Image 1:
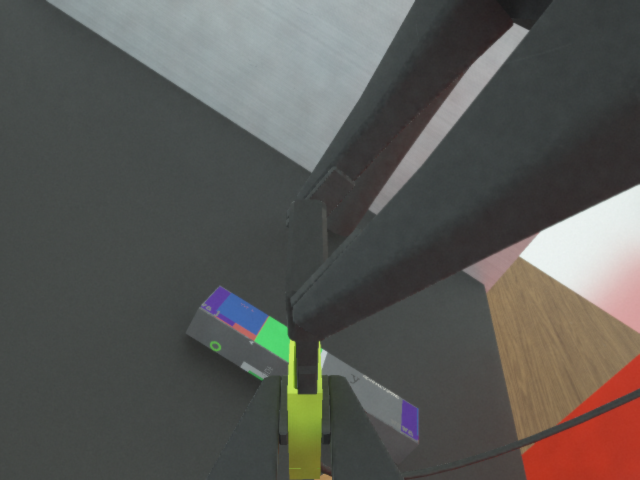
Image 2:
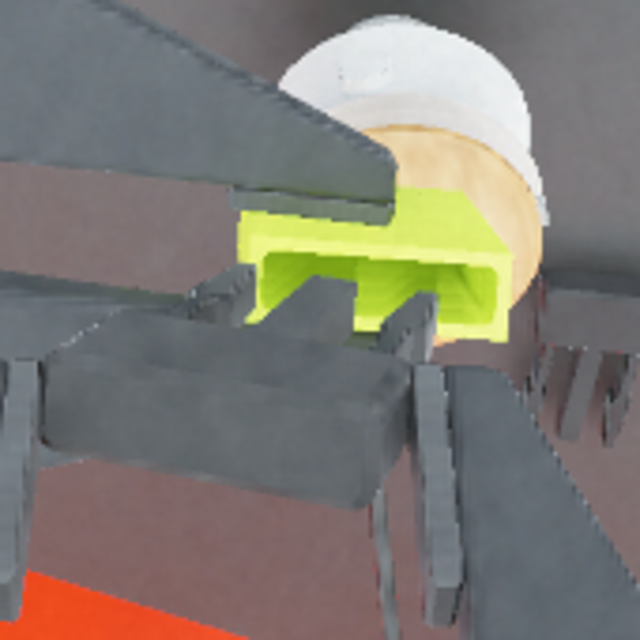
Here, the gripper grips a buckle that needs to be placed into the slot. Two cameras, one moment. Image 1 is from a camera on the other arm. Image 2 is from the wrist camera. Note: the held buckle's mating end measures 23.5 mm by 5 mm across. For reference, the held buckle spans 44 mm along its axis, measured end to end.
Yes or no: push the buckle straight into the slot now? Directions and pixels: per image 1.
No. Swing the buckle's back end 18° further from the camera, pivoting on its tip. Move the buckle 1 mm to the left and 5 mm further from the camera. Then guide it straight in.

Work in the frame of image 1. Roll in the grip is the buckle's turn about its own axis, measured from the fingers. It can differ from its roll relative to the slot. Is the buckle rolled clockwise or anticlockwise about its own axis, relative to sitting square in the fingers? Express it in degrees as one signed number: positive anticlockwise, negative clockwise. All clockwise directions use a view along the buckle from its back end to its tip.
-5
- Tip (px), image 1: (307, 357)
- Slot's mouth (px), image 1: (304, 356)
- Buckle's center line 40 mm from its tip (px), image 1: (307, 256)
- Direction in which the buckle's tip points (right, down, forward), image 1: [-0.02, 0.71, 0.71]
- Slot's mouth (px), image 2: (379, 288)
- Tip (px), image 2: (334, 301)
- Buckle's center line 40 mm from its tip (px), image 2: (217, 414)
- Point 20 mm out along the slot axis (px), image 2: (401, 342)
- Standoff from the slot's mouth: 4 mm
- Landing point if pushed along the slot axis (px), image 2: (331, 291)
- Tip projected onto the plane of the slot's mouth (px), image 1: (307, 368)

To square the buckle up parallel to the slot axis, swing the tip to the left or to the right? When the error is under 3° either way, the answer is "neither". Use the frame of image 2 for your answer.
Left
